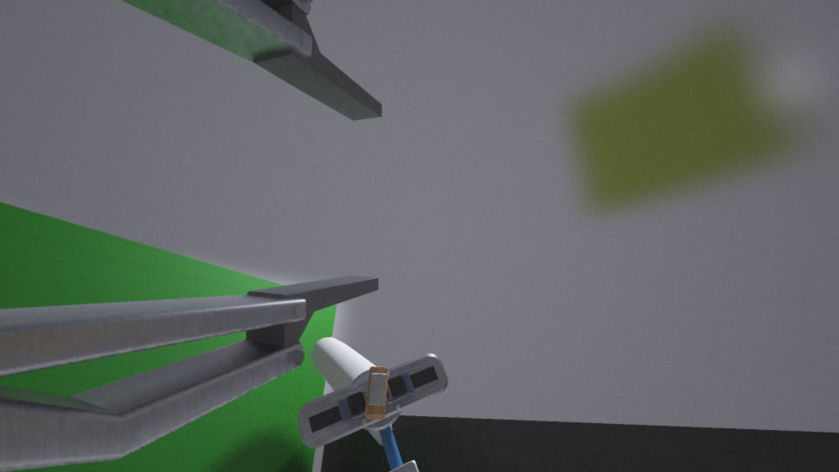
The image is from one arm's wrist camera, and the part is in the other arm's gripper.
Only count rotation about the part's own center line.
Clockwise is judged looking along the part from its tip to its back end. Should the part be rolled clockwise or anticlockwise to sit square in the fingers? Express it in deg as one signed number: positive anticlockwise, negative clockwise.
23.7
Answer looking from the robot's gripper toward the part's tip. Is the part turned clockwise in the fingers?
no
